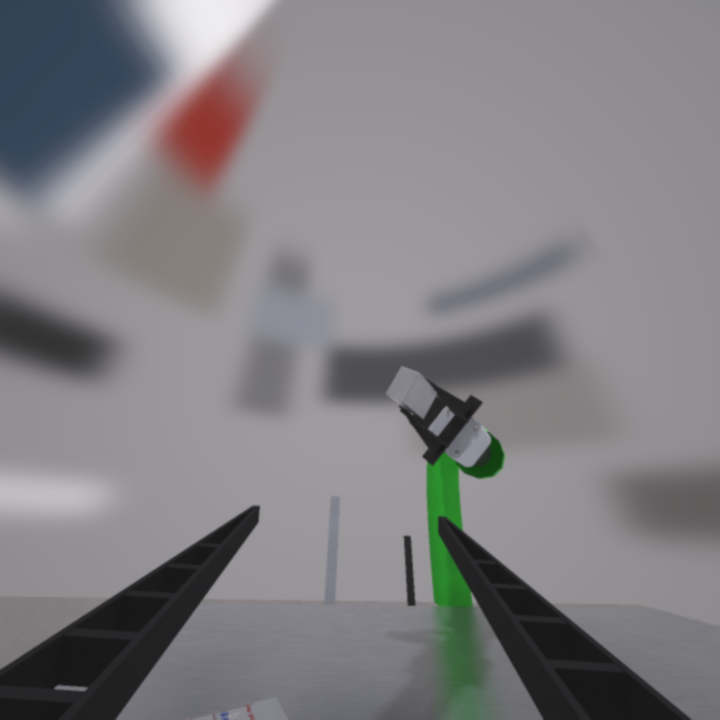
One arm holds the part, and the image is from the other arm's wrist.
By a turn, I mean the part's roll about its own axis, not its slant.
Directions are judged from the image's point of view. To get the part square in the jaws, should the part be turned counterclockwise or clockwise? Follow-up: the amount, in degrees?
10° clockwise

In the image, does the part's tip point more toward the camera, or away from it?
Toward
